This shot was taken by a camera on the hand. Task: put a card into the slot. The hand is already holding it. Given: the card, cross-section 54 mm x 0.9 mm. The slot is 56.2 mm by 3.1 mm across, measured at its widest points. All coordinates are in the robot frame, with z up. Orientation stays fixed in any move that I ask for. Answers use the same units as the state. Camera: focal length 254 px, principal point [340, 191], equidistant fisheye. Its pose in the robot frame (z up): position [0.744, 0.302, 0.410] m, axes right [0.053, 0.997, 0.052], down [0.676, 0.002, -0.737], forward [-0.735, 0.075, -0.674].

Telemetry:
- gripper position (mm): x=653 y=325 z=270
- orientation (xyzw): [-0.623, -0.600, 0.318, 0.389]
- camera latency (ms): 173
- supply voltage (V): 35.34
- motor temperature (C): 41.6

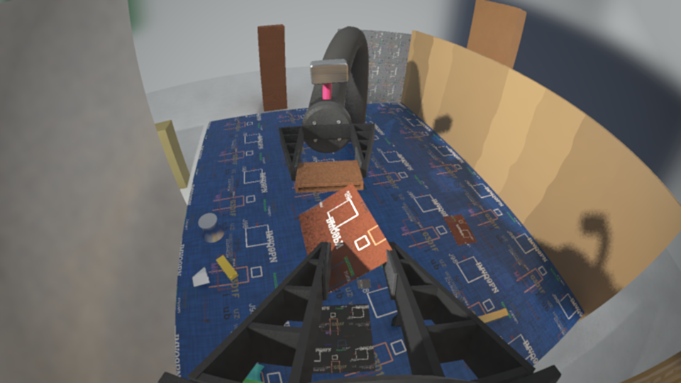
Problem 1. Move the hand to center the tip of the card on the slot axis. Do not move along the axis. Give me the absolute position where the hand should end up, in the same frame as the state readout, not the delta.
x=653 y=329 z=272
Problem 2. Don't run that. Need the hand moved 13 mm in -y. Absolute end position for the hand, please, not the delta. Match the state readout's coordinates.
x=653 y=312 z=270
